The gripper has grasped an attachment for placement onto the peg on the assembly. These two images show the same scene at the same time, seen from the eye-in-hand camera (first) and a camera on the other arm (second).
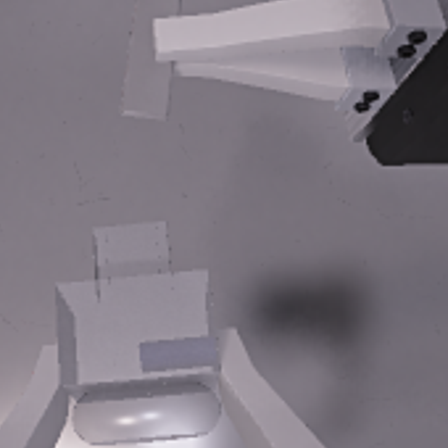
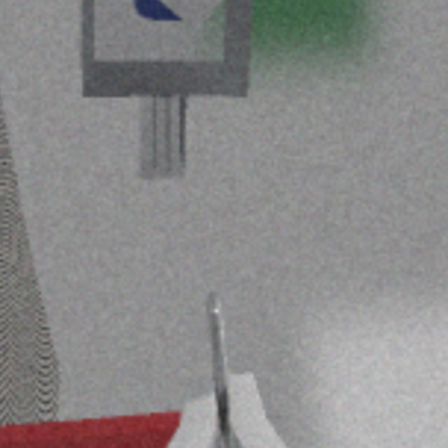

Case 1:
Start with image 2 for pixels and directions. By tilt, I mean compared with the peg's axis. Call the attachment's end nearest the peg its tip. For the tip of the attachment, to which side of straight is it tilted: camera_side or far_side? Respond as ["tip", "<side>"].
["tip", "far_side"]
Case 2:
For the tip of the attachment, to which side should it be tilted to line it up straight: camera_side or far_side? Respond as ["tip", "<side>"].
["tip", "camera_side"]
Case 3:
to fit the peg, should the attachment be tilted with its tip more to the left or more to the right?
right
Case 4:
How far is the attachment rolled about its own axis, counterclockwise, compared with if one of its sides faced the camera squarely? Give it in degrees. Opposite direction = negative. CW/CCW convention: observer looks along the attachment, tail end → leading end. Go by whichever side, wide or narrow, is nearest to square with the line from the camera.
2
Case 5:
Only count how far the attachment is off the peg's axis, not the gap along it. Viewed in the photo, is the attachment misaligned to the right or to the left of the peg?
Left
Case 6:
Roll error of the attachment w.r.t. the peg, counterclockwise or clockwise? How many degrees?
counterclockwise, 7°
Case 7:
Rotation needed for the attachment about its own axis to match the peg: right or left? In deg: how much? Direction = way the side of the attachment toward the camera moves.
left, 7°
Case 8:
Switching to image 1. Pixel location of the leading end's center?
(130, 230)
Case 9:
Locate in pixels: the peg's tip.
(144, 116)
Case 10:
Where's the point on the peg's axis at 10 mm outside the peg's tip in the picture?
(140, 148)
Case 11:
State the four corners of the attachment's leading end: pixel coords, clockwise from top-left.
(92, 227), (166, 220), (167, 233), (96, 240)
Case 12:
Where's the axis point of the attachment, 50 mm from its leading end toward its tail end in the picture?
(145, 411)
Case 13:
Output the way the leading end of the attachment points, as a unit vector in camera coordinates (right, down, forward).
[-0.09, -0.93, 0.35]
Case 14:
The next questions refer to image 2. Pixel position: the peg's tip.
(212, 300)
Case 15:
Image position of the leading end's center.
(160, 163)
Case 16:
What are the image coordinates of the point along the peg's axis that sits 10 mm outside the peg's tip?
(207, 257)
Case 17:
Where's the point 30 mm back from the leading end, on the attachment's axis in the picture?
(162, 21)
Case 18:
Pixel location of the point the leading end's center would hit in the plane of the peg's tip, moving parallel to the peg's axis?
(177, 304)
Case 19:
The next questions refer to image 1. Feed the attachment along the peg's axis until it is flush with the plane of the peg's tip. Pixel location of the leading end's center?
(142, 128)
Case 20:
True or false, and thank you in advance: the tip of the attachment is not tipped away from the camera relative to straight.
False
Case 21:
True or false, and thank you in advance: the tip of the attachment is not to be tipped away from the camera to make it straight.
True
